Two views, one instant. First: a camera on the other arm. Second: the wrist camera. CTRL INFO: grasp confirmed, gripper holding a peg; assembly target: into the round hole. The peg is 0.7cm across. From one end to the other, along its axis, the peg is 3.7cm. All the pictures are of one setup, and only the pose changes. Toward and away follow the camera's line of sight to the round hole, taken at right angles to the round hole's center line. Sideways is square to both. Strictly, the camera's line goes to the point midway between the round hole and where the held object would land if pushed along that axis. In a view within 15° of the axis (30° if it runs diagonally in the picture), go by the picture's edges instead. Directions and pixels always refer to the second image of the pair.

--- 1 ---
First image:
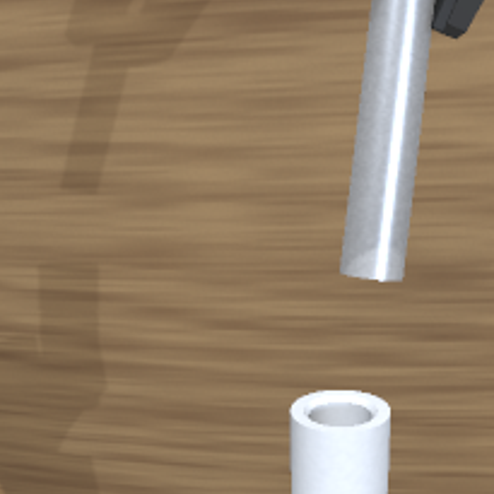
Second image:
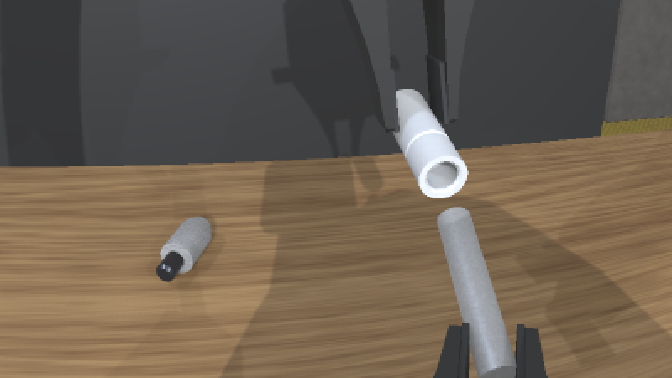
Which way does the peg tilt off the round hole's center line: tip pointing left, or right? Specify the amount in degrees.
right, 10 degrees

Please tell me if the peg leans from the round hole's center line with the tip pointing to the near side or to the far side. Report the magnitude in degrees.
near side, 8 degrees
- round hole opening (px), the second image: (443, 177)

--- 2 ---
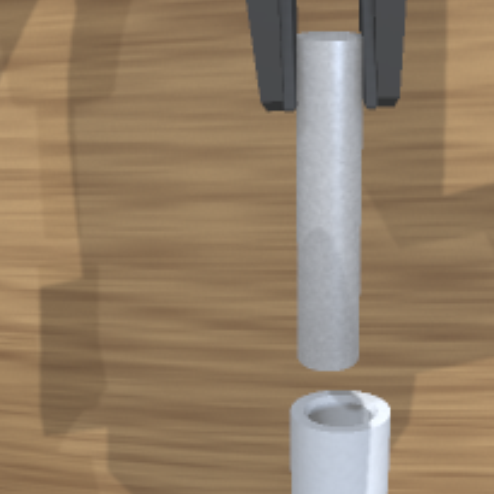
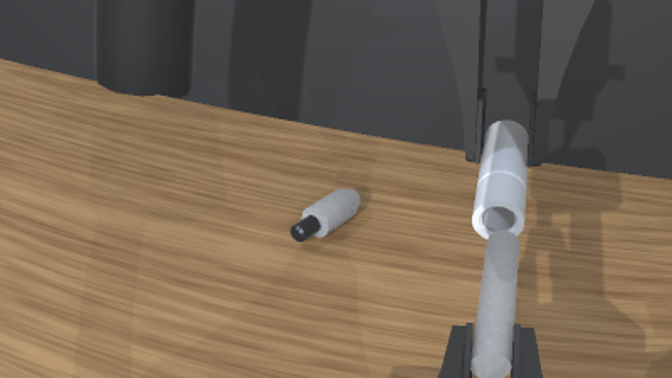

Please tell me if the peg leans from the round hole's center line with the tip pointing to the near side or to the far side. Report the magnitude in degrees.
far side, 6 degrees
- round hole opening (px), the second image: (498, 221)
